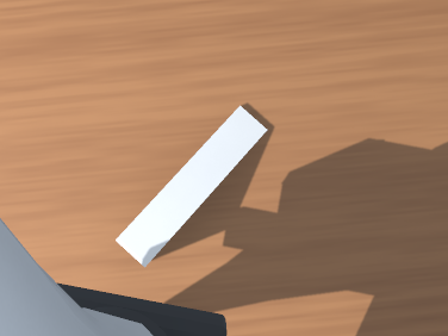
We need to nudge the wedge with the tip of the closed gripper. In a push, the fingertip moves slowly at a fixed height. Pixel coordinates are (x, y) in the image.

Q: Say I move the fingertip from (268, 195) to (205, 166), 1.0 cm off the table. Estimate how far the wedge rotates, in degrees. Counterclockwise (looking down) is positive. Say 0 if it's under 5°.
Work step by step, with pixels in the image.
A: In the image, it goes mostly left.
The center of mass is at (178, 200).
The push's line passes above the center of mass.
Pushing left, above the center of mass, turns it counterclockwise.
Answer: 21
